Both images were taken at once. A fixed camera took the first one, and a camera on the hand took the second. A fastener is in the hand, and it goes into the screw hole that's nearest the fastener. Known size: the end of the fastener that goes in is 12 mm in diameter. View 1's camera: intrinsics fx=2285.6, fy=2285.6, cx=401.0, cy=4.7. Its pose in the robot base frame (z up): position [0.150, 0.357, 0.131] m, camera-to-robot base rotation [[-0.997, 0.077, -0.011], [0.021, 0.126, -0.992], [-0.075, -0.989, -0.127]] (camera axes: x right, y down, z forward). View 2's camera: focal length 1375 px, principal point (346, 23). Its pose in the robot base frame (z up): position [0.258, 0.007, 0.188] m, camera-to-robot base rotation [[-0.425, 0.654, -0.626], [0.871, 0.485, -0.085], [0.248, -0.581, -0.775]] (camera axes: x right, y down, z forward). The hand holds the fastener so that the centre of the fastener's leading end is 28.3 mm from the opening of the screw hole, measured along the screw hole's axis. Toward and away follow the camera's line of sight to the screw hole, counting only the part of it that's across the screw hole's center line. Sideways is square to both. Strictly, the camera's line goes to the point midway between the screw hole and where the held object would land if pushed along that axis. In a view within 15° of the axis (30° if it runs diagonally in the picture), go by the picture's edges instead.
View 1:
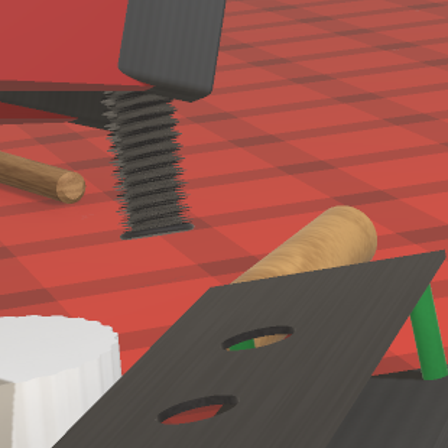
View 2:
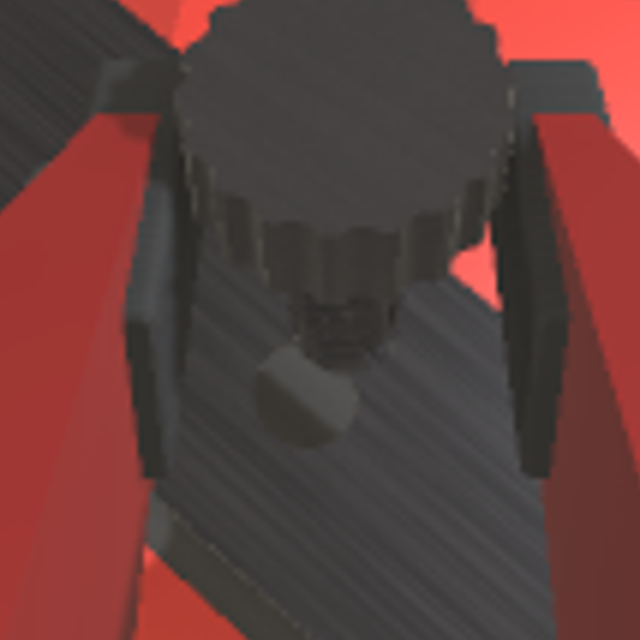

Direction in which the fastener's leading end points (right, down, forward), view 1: [0.15, 0.98, -0.11]
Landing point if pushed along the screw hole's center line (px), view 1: (195, 410)
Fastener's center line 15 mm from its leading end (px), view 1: (143, 138)
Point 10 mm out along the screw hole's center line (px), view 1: (184, 347)
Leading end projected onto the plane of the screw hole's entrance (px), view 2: (307, 397)
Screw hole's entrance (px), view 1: (197, 409)
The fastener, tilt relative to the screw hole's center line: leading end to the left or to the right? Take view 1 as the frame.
Left
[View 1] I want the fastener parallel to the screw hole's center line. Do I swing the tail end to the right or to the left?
Left
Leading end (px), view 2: (346, 325)
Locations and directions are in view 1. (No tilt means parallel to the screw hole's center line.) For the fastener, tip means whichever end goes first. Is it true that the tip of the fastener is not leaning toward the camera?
No
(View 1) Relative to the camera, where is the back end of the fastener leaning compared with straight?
Away from the camera
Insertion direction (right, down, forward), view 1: [0.20, 0.97, 0.10]
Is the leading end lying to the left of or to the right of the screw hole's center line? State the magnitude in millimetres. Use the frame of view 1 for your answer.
0.3 mm left
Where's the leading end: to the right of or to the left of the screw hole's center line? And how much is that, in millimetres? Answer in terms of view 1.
0.3 mm left
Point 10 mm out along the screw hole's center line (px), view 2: (317, 371)
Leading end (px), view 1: (157, 234)
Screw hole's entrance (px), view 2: (305, 394)
